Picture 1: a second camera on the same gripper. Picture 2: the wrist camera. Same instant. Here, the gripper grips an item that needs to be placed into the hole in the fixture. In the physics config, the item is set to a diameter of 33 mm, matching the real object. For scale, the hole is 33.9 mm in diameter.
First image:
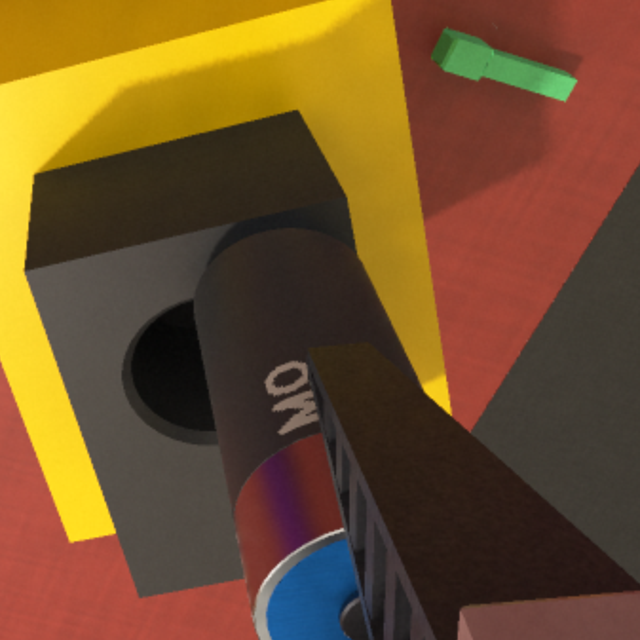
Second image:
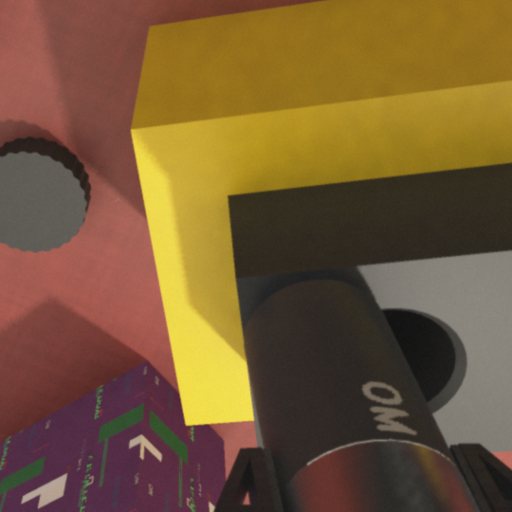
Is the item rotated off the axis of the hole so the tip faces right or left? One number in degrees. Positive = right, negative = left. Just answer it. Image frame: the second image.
-4

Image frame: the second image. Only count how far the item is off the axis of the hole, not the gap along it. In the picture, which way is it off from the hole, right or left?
left

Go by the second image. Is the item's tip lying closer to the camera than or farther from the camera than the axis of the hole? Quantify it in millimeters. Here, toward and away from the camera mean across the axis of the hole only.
18.2 mm closer
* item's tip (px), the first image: [280, 299]
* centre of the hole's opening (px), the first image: [216, 373]
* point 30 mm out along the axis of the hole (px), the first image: [240, 491]
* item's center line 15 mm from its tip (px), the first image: [299, 355]
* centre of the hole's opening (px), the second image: [386, 370]
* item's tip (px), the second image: [314, 337]
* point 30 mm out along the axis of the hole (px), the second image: [421, 471]
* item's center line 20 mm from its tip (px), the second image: [335, 399]
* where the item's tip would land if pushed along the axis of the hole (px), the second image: [311, 326]
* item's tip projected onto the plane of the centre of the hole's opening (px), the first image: [276, 288]

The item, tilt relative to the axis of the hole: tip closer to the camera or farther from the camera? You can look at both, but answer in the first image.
closer

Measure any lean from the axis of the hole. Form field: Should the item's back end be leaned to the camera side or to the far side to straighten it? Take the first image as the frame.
The back end should be leaned 4° to the camera side.
